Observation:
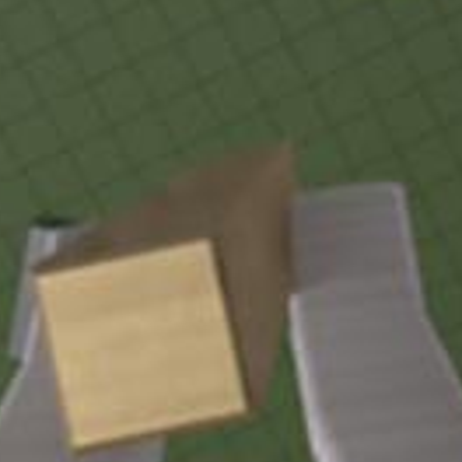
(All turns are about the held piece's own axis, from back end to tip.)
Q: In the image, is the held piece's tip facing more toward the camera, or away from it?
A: Away
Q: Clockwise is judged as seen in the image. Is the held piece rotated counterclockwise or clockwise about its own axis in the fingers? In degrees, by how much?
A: 4° counterclockwise
